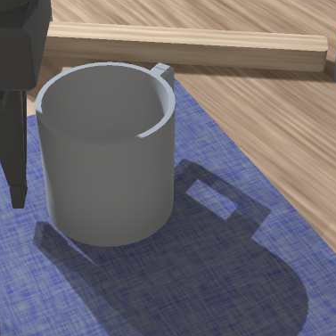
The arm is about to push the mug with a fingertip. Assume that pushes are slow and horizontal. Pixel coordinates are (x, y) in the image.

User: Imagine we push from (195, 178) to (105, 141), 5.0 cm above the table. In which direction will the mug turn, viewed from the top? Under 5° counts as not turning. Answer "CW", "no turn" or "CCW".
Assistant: CW
